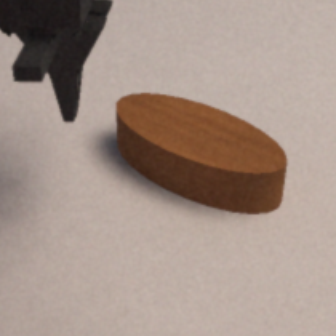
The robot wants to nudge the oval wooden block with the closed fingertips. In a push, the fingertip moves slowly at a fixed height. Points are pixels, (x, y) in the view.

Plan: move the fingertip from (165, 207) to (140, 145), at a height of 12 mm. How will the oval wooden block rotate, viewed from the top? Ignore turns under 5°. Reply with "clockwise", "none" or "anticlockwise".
clockwise
